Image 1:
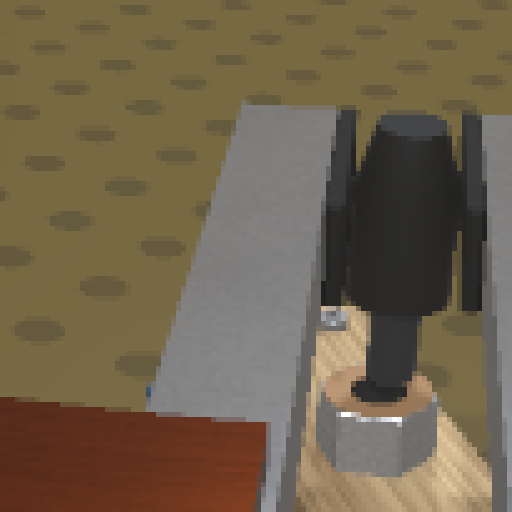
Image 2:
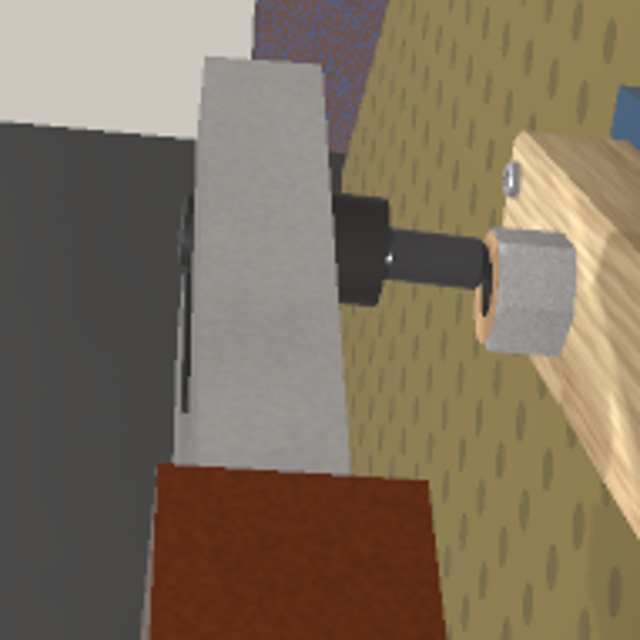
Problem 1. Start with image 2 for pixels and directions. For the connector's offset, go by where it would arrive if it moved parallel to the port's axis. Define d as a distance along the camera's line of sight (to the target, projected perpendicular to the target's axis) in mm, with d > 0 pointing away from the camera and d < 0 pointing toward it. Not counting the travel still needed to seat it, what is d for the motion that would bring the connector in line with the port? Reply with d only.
-1.2
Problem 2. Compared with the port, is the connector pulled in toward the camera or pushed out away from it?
Pushed out
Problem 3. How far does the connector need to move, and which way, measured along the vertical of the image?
2.3 mm toward the bottom
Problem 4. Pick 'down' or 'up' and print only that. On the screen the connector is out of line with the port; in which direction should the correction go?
down
